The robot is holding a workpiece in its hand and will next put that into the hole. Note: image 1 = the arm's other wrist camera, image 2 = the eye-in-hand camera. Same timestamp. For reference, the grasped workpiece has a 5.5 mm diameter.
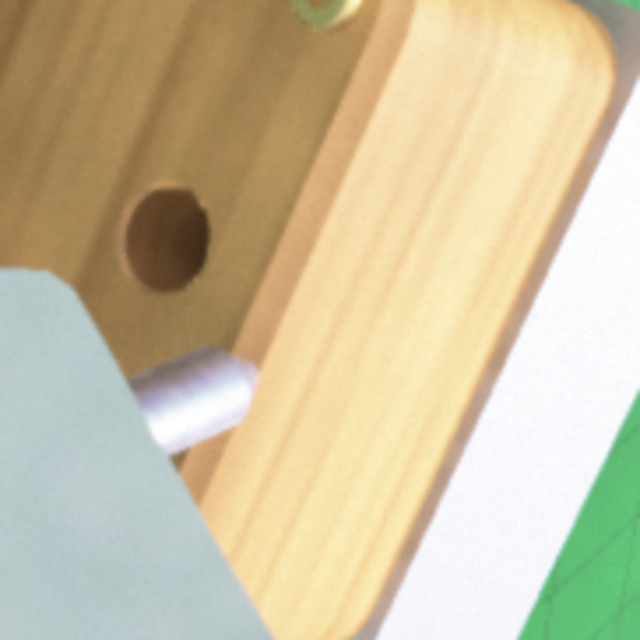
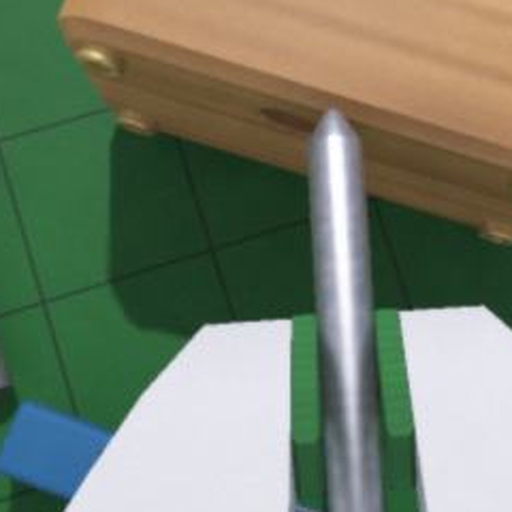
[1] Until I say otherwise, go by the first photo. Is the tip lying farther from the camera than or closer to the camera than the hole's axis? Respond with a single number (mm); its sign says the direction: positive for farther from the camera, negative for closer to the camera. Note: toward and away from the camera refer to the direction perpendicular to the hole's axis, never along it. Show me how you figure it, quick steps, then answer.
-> The first photo: tip at [250, 371], hole at [162, 238]
The second photo: tip at [332, 111], hole at [291, 123]
Let g be the gap along the axis, d the offset away from the first photo's camera, and s the offset downward in the first photo
s ≈ 8.3 mm
In the first photo it looks -7.0 mm out along the axis: 0.6 g + 0.8 d - 0.04 s = -7.0
In the second photo it looks -2.4 mm out along the axis: 0.97 g + 0.22 d - 0.11 s = -2.4
Solving: g = 0.4 mm, d = -8.7 mm
Final answer: -8.7

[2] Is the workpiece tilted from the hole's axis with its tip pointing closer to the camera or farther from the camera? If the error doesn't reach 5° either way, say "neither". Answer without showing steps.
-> closer

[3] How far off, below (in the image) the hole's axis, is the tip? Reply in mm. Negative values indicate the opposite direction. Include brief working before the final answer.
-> Tip at [250, 371], hole at [162, 238]
Gap along the axis ≈ 0.4 mm
Pushed straight in, it lands at [253, 372]
Its miss has a component of 123.0 px down in the image
Scale that way ≈ 14.76 px/mm
Offset = 123.0 / 14.76 = 8.3 mm
Final answer: +8.3

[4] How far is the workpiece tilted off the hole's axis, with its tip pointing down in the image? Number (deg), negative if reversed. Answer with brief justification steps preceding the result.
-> Tip at [250, 371]
10 mm back along its center line: [146, 417]
If it were straight, that would be at [160, 366]
The difference has a component of 53.3 px down in the image
At about 15.99 px/mm, that's 53.3 / 15.99 = 3.3 mm
Its back end leans asin(3.3 / 10) = 19° that way, so its tip points up in the image
Final answer: -19
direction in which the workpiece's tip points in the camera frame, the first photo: [0.69, -0.26, 0.67]
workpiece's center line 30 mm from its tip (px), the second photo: [351, 417]
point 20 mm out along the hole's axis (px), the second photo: [233, 300]
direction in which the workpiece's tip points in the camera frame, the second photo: [-0.08, -0.98, 0.18]
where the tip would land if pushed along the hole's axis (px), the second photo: [333, 108]
